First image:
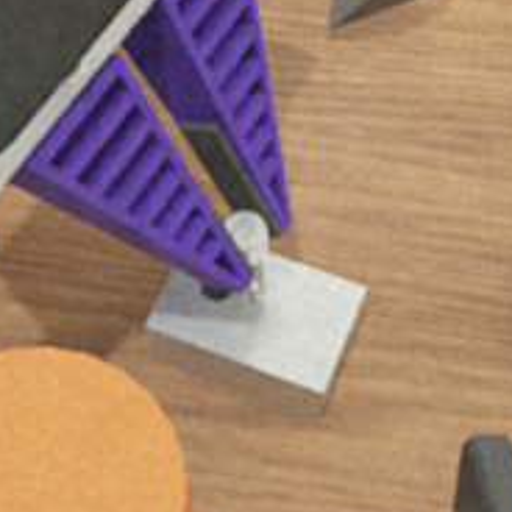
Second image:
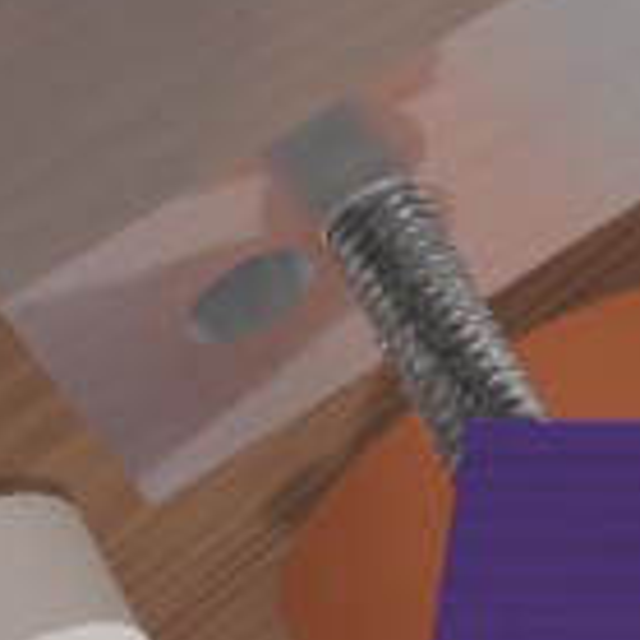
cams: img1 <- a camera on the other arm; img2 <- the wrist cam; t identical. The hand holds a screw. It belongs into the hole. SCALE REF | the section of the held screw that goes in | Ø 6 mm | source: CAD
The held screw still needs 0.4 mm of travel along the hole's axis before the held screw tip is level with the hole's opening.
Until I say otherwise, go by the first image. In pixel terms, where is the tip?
(252, 289)
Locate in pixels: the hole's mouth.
(216, 286)
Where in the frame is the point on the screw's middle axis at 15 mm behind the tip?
(247, 258)
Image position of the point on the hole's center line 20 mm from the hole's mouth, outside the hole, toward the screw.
(216, 240)
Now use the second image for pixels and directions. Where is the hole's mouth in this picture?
(250, 297)
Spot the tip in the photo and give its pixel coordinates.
(370, 209)
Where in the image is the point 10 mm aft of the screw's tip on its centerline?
(456, 368)
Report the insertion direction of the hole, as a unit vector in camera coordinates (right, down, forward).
[-0.52, -0.71, 0.47]
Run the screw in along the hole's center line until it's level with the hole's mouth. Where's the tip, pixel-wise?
(367, 203)
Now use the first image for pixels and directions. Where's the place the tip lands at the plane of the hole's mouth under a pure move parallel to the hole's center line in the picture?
(252, 290)
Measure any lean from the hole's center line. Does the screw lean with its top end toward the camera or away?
toward
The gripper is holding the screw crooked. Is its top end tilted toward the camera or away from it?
toward
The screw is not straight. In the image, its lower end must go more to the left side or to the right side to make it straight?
left
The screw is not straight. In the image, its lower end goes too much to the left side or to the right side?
right
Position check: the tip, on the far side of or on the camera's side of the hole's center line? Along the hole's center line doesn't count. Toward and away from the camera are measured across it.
Camera's side
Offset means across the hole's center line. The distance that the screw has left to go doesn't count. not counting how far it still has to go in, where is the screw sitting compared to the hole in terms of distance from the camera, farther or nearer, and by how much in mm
nearer, 1 mm
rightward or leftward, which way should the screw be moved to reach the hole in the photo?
leftward
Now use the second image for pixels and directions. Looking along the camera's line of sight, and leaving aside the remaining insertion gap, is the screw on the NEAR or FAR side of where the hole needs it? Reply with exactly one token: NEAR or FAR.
NEAR
